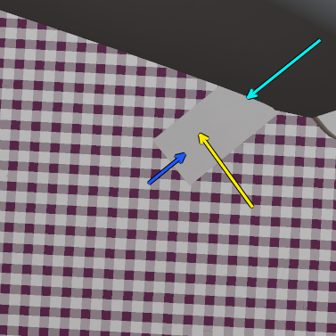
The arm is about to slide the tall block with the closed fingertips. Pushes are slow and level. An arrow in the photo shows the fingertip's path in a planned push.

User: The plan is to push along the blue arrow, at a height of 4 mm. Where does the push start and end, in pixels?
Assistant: From (149, 182) to (183, 154)

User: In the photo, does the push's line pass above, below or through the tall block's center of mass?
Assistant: Through it

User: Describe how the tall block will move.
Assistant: It slides along with almost no turn.
